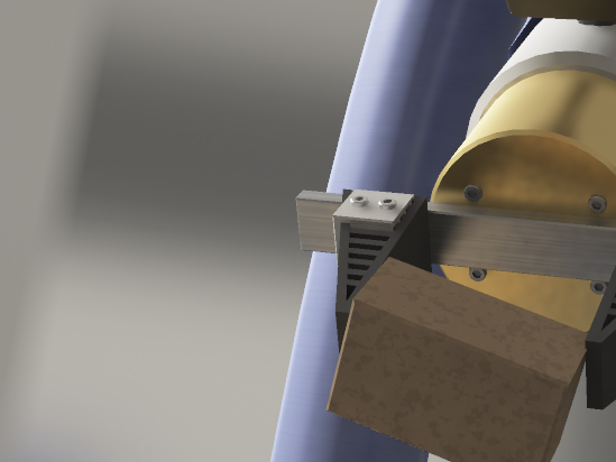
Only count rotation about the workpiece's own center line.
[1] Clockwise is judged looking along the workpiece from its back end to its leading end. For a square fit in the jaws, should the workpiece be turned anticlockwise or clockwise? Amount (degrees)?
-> 16° clockwise
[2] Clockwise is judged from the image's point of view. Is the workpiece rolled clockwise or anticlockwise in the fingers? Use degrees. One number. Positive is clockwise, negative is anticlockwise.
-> 16
